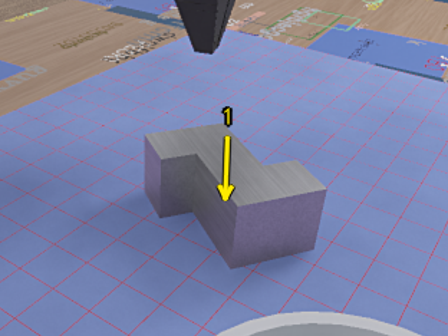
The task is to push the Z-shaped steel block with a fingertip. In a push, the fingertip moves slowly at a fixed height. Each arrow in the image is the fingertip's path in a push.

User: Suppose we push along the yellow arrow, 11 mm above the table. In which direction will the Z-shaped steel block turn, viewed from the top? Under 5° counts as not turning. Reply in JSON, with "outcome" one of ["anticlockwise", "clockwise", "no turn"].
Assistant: {"outcome": "anticlockwise"}
